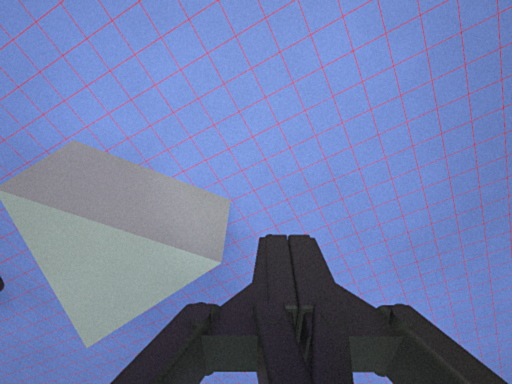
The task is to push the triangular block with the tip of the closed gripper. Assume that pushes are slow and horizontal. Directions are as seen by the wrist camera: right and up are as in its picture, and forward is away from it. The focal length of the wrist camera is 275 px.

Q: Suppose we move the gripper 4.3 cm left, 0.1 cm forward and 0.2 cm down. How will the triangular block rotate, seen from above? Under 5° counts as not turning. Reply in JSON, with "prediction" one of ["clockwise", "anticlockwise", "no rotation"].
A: {"prediction": "anticlockwise"}
